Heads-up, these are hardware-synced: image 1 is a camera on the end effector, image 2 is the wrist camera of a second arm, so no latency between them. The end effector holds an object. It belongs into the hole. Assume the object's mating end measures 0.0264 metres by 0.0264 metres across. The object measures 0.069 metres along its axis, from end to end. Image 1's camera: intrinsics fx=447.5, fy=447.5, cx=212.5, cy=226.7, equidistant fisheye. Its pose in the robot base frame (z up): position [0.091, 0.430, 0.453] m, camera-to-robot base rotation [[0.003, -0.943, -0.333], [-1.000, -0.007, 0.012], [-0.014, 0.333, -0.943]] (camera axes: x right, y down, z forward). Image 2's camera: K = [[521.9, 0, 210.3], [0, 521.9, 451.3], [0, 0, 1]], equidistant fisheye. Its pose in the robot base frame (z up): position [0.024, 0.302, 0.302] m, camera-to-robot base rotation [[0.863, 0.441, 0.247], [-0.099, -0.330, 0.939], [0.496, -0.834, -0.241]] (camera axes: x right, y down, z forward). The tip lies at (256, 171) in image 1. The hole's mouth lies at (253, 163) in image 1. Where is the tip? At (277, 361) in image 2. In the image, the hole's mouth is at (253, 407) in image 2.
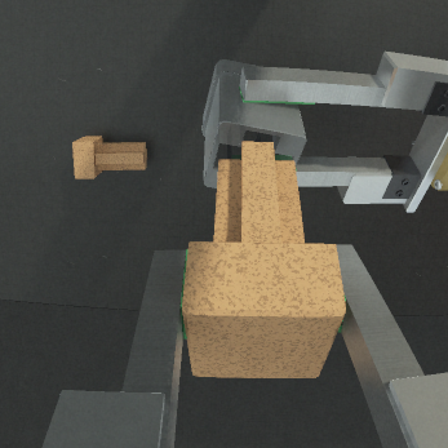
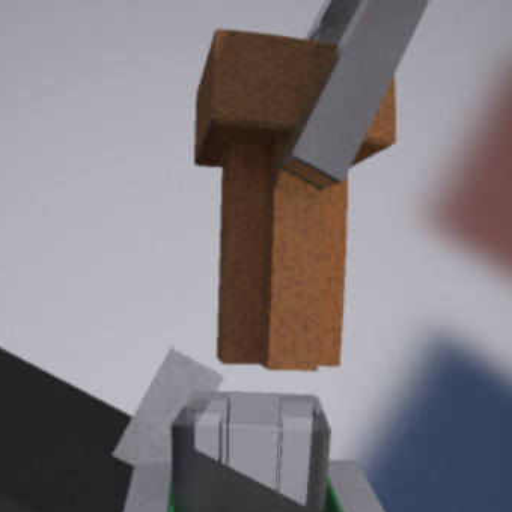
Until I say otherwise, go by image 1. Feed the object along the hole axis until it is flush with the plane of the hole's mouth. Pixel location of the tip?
(254, 152)
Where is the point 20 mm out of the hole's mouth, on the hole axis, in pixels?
(256, 200)
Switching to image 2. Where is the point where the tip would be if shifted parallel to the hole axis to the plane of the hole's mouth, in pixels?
(275, 407)
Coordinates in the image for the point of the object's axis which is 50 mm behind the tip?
(284, 145)
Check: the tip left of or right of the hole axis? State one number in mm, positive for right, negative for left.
+5.2
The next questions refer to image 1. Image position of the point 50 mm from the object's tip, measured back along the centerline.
(259, 289)
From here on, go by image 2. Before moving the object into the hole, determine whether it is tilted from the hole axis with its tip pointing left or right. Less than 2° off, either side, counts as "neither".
neither
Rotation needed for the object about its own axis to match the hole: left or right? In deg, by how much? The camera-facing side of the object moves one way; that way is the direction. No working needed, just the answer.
left, 13.3°
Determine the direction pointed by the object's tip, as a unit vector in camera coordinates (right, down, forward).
[-0.03, 0.95, 0.30]
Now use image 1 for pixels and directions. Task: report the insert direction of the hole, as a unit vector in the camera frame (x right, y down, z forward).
[0.01, -0.75, 0.66]
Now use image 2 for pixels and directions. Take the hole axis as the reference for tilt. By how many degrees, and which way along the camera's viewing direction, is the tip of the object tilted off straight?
2.2° toward the camera
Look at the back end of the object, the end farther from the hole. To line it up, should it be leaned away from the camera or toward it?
Toward it
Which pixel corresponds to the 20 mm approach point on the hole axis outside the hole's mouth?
(255, 321)
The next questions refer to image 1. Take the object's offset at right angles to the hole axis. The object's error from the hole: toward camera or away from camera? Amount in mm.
Toward camera, 5.2 mm.
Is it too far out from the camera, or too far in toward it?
Too far in toward the camera, 5.2 mm.
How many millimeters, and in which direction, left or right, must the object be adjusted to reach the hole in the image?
0.8 mm, left
